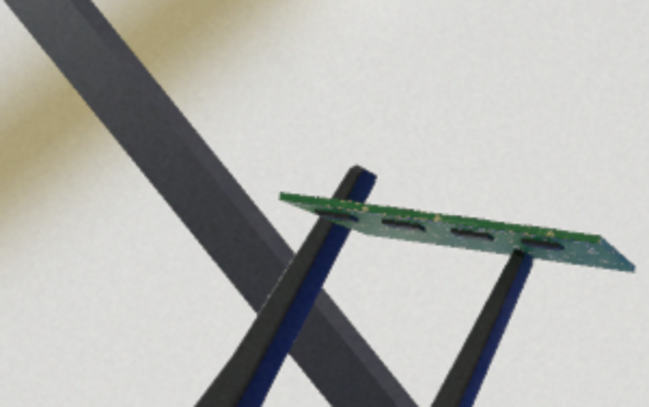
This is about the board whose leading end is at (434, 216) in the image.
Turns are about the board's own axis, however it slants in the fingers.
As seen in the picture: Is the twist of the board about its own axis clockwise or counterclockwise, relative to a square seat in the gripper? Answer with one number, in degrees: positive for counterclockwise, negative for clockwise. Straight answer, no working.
+19
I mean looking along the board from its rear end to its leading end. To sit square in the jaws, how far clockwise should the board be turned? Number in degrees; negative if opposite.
-19
